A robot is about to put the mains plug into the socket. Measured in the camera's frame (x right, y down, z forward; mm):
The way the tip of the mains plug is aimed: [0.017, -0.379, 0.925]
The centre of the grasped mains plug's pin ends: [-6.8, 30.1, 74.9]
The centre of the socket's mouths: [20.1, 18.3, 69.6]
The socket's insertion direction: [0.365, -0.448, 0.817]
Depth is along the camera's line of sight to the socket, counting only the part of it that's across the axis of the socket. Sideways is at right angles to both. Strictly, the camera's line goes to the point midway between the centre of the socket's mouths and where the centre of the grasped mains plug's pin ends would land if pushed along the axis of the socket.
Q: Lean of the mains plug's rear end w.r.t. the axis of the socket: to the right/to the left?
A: right

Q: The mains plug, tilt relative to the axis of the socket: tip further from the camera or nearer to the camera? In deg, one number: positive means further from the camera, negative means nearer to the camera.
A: 11

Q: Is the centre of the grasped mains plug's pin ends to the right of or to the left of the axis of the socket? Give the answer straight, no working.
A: left

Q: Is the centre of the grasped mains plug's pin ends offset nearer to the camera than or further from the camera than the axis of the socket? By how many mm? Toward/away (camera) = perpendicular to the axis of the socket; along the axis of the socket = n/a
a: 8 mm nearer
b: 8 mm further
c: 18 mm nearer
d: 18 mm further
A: d
